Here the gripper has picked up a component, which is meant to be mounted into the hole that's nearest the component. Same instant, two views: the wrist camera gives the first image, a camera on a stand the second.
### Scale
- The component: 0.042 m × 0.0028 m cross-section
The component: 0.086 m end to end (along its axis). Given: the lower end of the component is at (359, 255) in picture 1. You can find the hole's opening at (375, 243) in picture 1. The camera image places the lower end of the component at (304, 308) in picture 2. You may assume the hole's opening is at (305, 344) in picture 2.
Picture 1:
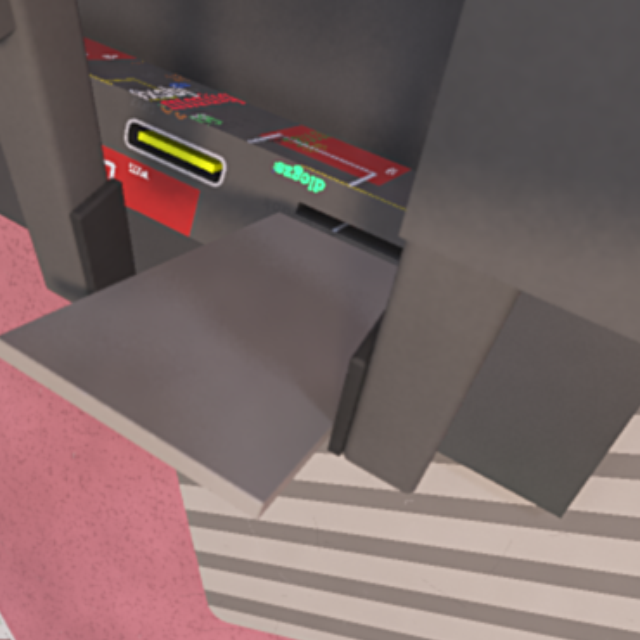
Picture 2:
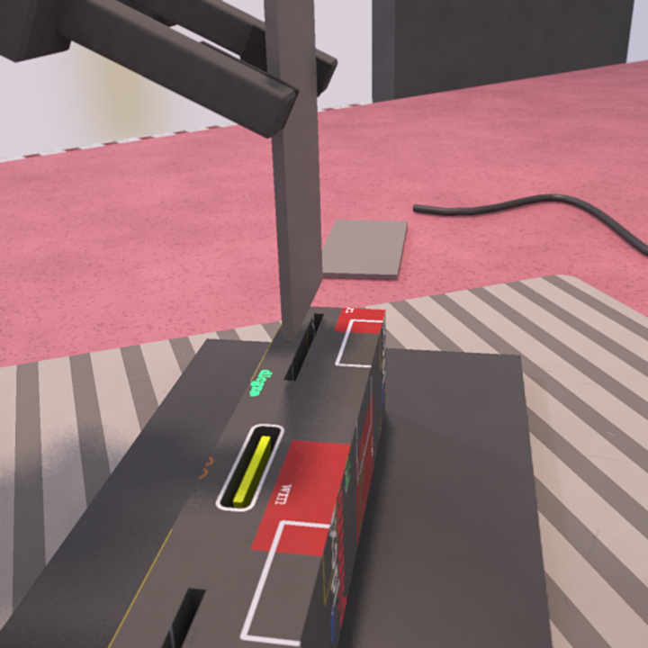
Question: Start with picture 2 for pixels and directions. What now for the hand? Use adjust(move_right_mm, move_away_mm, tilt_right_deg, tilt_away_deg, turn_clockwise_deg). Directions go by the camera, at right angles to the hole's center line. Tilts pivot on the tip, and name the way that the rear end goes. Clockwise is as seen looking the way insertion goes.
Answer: adjust(-0.1, 0.0, 0, 0, 0)
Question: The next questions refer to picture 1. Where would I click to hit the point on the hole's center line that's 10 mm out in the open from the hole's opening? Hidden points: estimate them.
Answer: (360, 253)
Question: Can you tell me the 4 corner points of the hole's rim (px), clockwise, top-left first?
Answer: (299, 201), (464, 275), (458, 288), (295, 213)
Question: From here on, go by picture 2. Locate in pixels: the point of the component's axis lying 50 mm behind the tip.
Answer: (296, 123)
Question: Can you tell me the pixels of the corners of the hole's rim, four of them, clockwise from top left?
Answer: (313, 313), (324, 313), (295, 380), (283, 380)
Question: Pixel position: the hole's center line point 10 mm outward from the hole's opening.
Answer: (304, 311)
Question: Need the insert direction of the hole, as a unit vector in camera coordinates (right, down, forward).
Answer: [0.03, 0.90, 0.42]
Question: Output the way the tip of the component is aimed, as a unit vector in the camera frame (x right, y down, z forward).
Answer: [0.03, 0.90, 0.42]
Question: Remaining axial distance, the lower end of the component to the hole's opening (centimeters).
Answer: 1.1 cm
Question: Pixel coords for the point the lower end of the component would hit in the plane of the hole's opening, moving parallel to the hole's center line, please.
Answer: (306, 344)
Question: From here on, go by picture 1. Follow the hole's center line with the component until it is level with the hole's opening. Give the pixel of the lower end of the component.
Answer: (375, 243)
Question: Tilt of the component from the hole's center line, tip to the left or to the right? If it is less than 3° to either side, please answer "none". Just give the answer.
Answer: none
